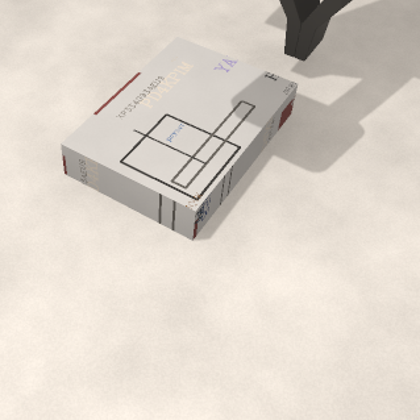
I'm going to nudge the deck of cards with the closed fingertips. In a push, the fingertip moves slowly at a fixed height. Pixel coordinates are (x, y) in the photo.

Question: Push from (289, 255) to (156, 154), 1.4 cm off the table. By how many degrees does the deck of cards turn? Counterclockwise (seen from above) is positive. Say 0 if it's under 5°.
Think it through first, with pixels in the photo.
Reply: In the photo, it goes mostly left.
The center of mass is at (184, 127). Projected to the push's height, it's at (184, 120).
The push's line passes below the center of mass.
Pushing left, below the center of mass, turns it clockwise.
Answer: -22
